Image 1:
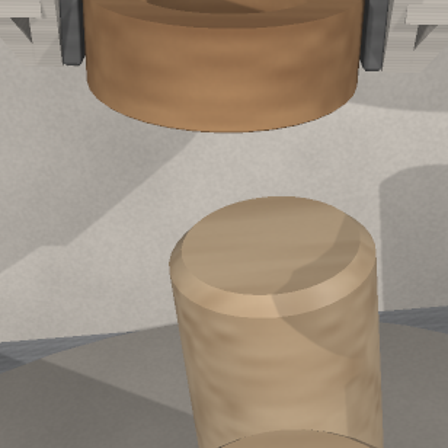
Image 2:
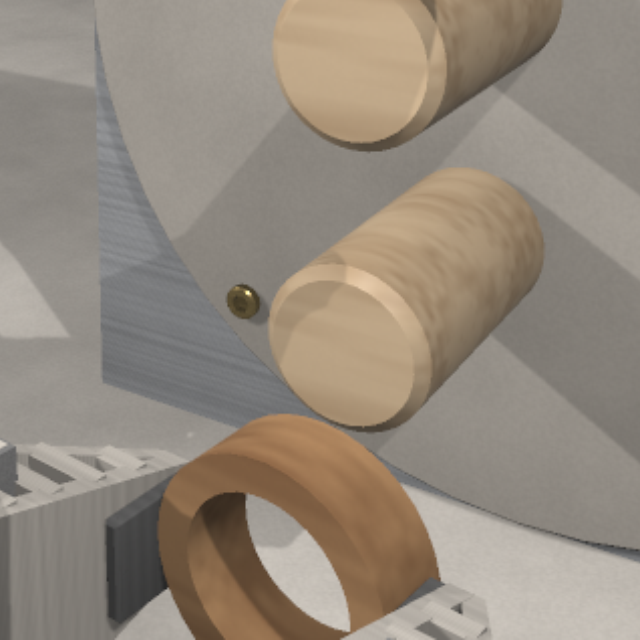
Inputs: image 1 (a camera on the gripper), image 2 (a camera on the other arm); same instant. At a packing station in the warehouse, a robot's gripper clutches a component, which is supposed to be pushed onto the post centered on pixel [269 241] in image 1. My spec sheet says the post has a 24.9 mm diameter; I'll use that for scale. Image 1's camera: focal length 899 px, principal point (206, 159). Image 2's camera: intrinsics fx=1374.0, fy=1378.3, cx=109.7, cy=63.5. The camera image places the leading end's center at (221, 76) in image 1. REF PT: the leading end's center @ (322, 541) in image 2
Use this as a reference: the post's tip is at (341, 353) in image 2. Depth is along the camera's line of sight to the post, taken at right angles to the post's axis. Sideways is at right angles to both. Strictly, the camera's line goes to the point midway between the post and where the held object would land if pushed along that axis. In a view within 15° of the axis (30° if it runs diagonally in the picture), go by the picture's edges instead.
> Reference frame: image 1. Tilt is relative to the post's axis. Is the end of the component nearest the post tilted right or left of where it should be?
left
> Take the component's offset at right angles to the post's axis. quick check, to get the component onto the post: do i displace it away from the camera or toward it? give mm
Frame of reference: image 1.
toward the camera, 20.3 mm
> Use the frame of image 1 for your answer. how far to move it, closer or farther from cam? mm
closer, 20.3 mm
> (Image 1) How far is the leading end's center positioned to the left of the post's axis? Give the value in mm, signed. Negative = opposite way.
3.7
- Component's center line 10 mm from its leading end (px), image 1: (223, 3)
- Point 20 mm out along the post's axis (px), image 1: (254, 87)
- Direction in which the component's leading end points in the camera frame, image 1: [-0.01, 0.89, 0.46]
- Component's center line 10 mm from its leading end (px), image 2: (277, 577)
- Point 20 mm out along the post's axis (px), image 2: (271, 416)
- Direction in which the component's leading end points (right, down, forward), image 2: [0.68, -0.22, 0.70]
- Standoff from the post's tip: 13.5 mm
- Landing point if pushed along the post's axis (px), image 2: (366, 492)
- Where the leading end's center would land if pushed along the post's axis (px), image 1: (232, 165)
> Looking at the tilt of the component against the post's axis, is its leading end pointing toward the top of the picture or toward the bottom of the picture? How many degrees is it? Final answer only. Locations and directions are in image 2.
Down, 5.7°
